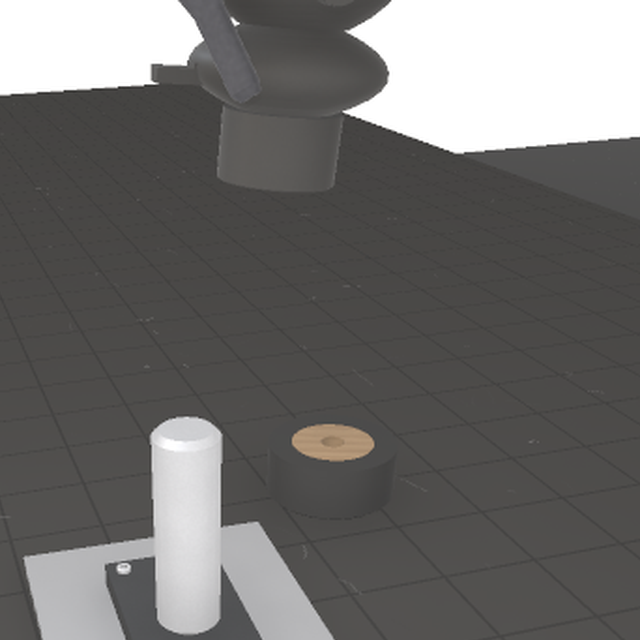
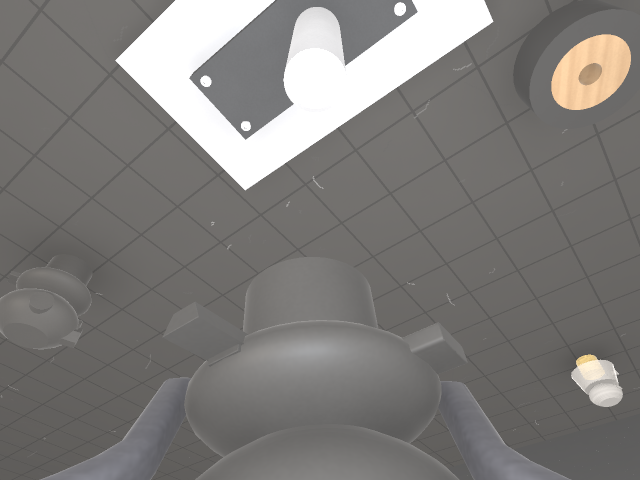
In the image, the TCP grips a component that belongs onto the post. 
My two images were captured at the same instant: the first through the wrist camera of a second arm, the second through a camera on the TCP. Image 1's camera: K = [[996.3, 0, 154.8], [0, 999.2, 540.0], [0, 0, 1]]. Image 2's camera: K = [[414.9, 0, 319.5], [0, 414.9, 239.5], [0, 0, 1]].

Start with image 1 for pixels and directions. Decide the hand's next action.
Tilt the component's tail end 5° left and 2° towards the camera, pivoting on its leading end. Move the component 21.7 mm left and 8.2 mm away from the camera. Then push it straight on.
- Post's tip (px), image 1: (186, 429)
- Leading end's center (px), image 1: (274, 180)
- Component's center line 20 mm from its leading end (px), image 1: (285, 85)
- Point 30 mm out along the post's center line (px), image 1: (184, 323)
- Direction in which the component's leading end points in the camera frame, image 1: [-0.06, 0.87, 0.50]
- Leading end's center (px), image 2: (308, 299)
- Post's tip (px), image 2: (315, 84)
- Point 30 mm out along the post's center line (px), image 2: (313, 125)
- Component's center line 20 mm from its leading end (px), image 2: (313, 386)
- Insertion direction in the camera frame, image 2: [0.00, -0.63, 0.77]
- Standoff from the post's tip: 66.9 mm
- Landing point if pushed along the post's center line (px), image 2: (313, 152)
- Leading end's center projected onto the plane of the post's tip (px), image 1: (266, 442)
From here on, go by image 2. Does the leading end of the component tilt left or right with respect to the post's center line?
Left
